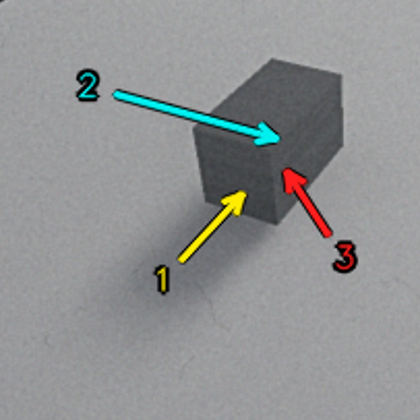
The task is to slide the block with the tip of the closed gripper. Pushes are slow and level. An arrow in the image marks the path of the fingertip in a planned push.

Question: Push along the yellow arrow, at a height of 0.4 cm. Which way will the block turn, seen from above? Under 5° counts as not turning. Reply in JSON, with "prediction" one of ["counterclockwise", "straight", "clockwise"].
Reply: {"prediction": "straight"}
